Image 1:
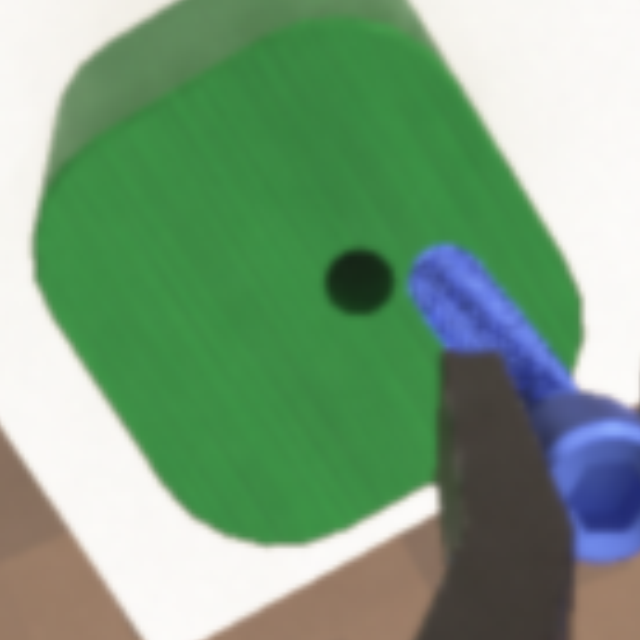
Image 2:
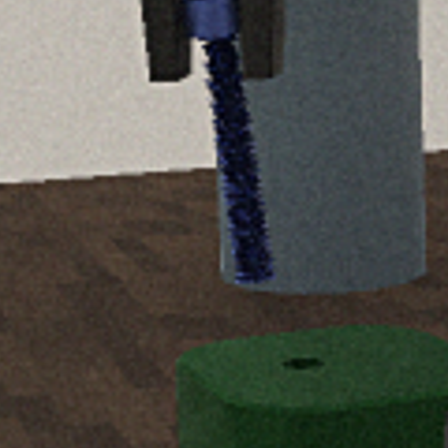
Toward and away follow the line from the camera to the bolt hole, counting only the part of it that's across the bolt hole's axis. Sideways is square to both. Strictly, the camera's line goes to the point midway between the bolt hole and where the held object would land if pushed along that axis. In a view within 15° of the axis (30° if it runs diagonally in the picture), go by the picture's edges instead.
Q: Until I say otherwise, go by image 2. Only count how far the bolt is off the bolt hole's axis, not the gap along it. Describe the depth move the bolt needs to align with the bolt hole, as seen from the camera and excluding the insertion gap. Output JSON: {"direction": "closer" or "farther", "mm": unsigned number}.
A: {"direction": "farther", "mm": 3.8}

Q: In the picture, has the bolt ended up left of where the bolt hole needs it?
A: Yes

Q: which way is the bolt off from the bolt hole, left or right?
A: left

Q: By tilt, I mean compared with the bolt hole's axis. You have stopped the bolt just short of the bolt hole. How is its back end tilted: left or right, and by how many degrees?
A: Left, 6°

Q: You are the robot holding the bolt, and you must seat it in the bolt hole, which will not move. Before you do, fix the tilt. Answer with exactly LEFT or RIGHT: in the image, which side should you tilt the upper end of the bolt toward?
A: RIGHT
